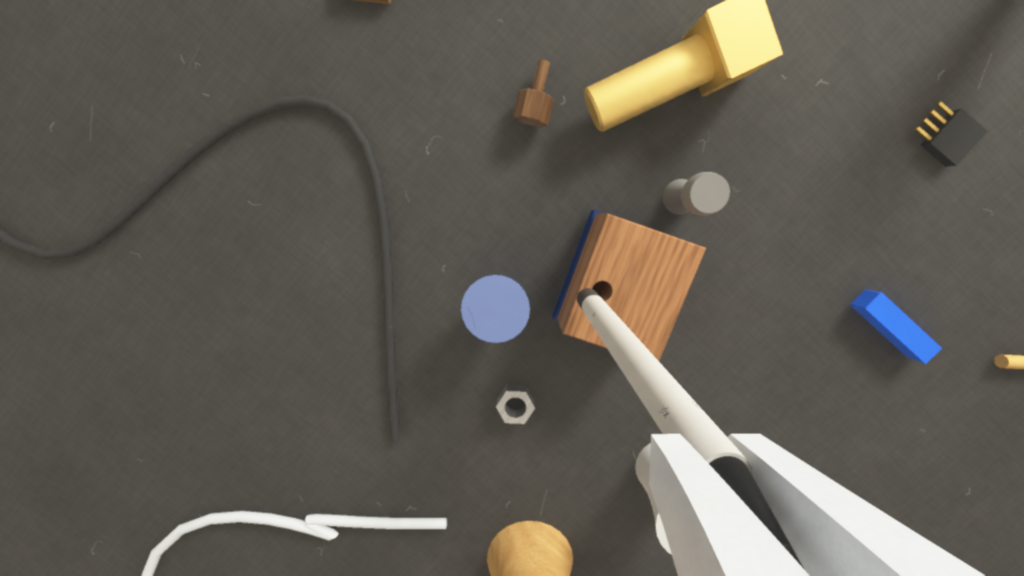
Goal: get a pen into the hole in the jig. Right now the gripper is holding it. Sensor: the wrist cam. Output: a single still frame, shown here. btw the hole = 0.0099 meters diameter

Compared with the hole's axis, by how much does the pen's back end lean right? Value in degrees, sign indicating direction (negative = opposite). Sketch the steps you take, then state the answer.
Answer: Leading end at (586, 297)
50 mm back along its center line: (613, 332)
If it were straight, that would be at (609, 325)
The difference has a component of 5.2 px right
At about 2.96 px/mm, that's 5.2 / 2.96 = 1.8 mm
Its back end leans asin(1.8 / 50) = 2° that way, so its leading end points left
Answer: 2
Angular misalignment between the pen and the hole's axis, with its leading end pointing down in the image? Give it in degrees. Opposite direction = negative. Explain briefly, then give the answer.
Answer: Leading end at (586, 297)
50 mm back along its center line: (613, 332)
If it were straight, that would be at (609, 325)
The difference has a component of 7.9 px down in the image
At about 2.86 px/mm, that's 7.9 / 2.86 = 2.8 mm
Its back end leans asin(2.8 / 50) = 3° that way, so its leading end points up in the image
Answer: -3
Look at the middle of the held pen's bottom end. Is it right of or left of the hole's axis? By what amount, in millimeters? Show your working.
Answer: Leading end at (586, 297), hole at (602, 291)
Gap along the axis ≈ 7.4 mm
Pushed straight in, it lands at (584, 294)
Its miss has a component of 17.7 px left
Scale that way ≈ 2.14 px/mm
Offset = 17.7 / 2.14 = 8.3 mm
Answer: 8.3 mm left
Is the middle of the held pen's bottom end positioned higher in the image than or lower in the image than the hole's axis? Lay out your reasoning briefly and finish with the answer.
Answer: Leading end at (586, 297), hole at (602, 291)
Gap along the axis ≈ 7.4 mm
Pushed straight in, it lands at (584, 294)
Its miss has a component of 3.8 px down in the image
Scale that way ≈ 2.1 px/mm
Offset = 3.8 / 2.1 = 1.8 mm
Answer: Lower
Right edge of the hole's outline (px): (612, 291)
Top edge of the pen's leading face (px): (587, 289)
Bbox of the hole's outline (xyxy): [591, 280, 612, 301]
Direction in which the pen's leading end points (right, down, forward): [-0.02, -0.22, 0.98]
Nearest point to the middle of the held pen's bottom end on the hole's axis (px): (605, 293)
